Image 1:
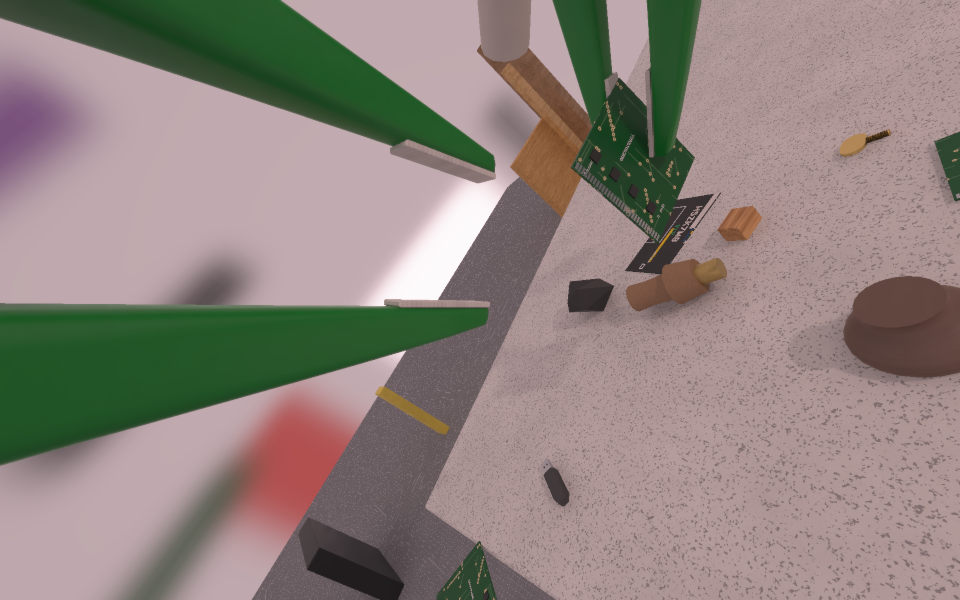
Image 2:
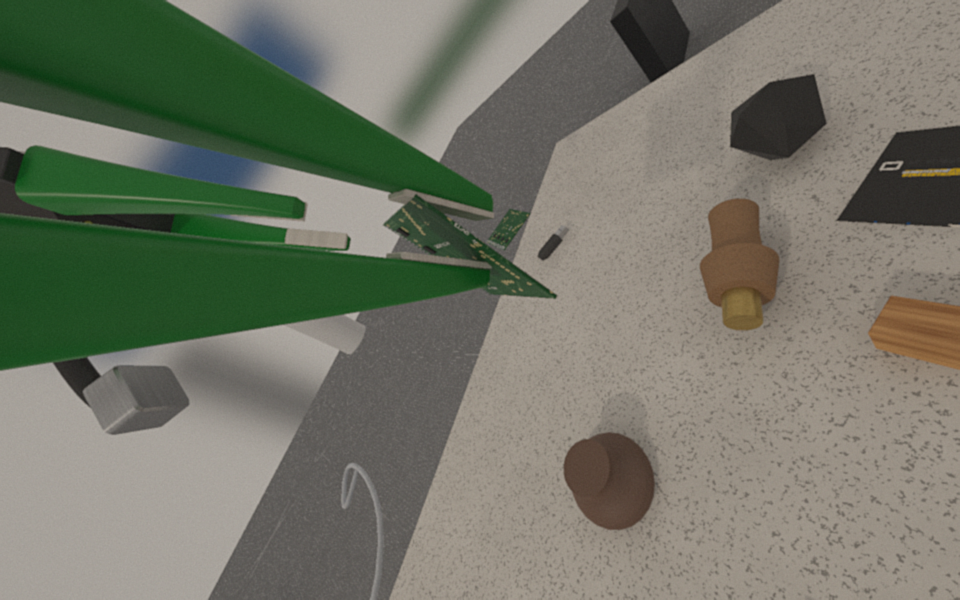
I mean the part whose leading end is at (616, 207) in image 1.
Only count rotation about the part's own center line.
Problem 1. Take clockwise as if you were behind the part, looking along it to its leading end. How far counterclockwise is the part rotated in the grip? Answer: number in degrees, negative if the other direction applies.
-28
